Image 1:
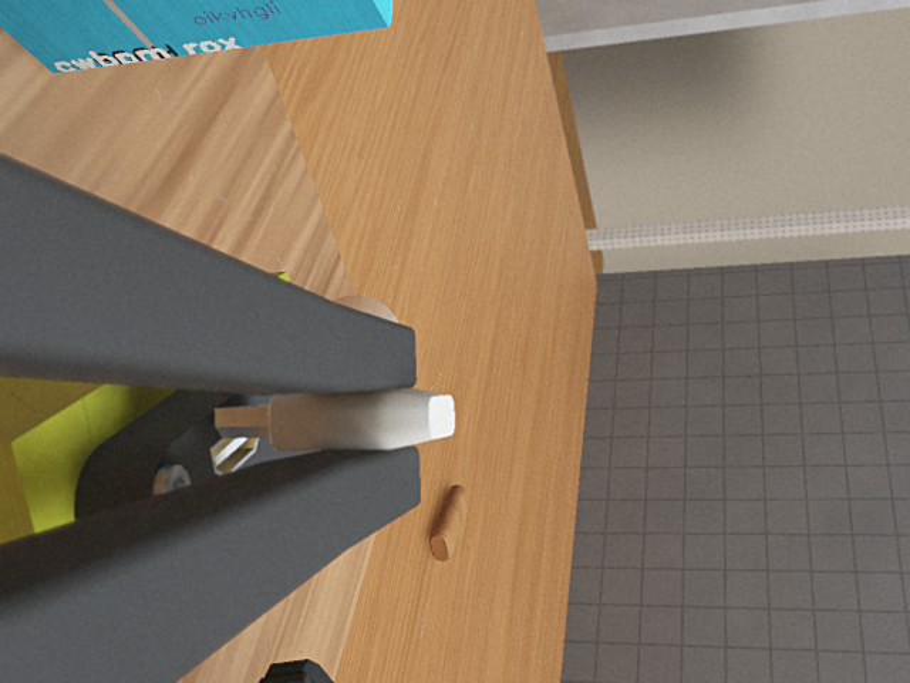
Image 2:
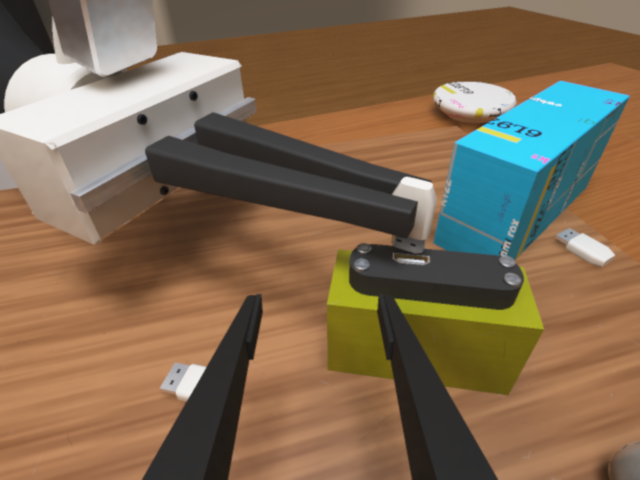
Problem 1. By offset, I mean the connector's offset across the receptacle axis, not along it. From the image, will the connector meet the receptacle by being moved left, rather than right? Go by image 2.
No
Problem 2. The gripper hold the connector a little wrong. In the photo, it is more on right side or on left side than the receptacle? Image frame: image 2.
Left side
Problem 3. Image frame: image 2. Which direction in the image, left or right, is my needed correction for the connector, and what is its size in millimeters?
Right, 2.7 mm
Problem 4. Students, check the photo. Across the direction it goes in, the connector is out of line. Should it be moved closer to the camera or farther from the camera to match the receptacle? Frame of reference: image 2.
Closer
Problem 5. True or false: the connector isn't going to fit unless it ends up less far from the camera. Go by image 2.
True
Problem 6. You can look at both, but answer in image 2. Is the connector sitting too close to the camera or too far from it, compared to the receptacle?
Too far
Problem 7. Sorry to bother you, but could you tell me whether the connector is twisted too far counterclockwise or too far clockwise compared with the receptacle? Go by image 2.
Clockwise
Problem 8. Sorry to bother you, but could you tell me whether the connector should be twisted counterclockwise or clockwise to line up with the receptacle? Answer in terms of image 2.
Counterclockwise
